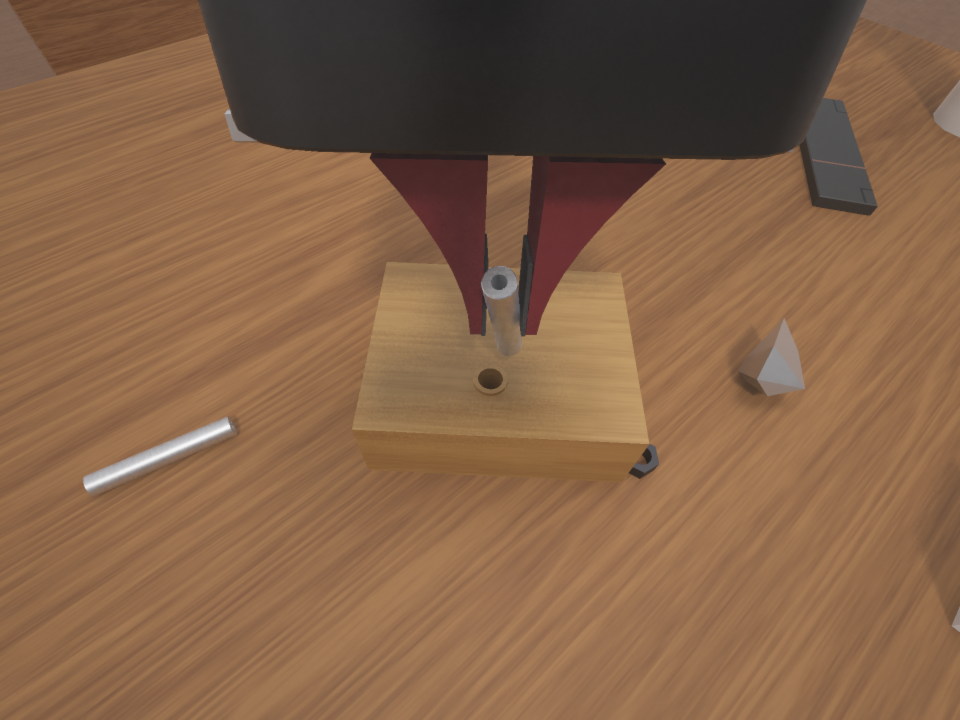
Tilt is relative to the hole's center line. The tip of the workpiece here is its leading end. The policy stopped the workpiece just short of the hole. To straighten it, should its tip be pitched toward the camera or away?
Its tip should be pitched toward the camera.

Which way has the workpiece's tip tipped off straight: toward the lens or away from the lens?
Away from the lens, by 21°.

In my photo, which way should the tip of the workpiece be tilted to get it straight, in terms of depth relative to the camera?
Toward the camera

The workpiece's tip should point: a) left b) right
a

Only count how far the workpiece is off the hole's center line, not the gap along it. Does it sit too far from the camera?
Yes.

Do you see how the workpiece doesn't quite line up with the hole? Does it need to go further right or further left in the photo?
It needs to go further left.
